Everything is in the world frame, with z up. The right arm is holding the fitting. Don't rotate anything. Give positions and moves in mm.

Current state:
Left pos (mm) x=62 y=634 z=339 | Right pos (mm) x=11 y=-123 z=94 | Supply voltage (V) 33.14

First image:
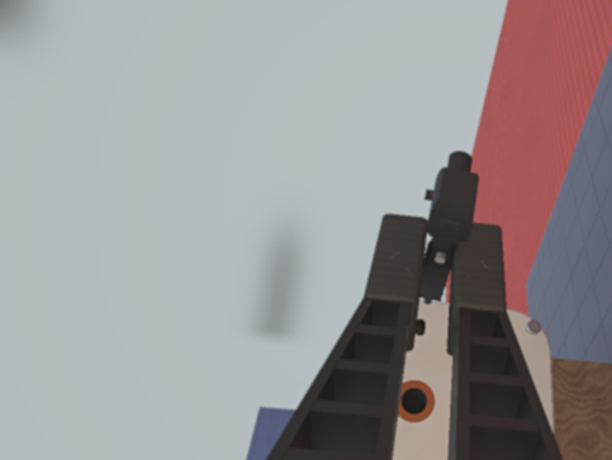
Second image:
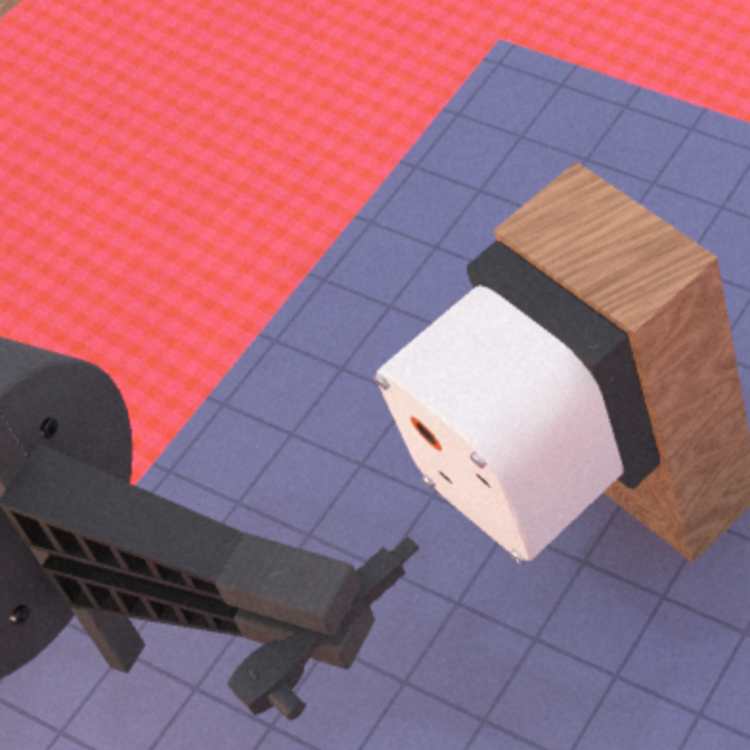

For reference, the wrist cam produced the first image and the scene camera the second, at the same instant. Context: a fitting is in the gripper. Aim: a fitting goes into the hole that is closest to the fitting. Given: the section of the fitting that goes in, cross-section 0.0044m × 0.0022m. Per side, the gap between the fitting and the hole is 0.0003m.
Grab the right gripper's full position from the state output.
x=11 y=-123 z=94
